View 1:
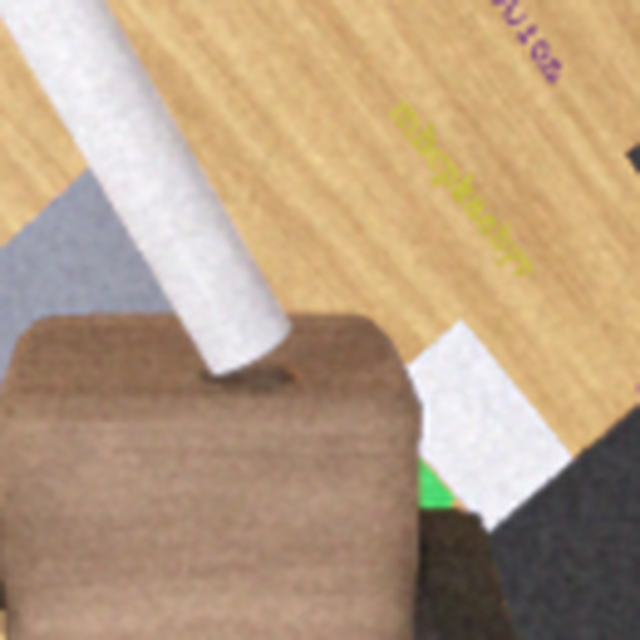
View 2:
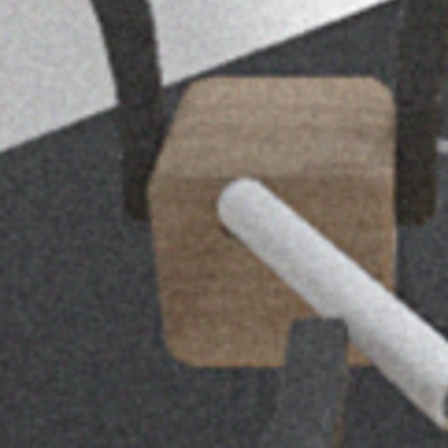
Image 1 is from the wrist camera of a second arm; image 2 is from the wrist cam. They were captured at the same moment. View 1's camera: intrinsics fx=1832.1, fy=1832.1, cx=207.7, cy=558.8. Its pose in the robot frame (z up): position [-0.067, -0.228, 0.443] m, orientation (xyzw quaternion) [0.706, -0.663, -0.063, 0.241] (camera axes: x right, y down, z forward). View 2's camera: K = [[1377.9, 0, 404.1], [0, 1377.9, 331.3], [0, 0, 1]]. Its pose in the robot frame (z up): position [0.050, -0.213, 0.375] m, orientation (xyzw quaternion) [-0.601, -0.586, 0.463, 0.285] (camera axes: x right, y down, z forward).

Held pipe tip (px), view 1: (251, 348)
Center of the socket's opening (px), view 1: (248, 373)
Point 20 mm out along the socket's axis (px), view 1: (249, 93)
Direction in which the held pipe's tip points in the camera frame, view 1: [0.50, 0.81, 0.31]
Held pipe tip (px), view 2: (242, 204)
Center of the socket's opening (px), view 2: (247, 222)
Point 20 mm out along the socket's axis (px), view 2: (230, 299)
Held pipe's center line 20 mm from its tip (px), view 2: (314, 269)
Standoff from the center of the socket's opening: 2.8 mm
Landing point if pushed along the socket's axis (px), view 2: (244, 194)
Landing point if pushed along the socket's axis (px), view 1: (251, 387)

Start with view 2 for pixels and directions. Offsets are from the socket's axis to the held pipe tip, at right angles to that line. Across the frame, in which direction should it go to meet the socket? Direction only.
right

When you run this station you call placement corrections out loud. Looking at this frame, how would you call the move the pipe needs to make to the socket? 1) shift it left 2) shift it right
2

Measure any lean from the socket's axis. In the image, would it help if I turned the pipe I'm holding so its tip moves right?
Yes

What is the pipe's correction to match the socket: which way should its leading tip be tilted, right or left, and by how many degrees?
Right, 29 degrees

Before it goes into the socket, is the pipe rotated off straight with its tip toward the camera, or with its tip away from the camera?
It's rotated with its tip away from the camera.

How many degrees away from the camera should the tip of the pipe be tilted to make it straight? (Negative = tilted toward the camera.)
-9°

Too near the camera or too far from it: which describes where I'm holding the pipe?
Too near the camera.

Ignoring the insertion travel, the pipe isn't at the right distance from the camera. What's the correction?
Move it farther from the camera.
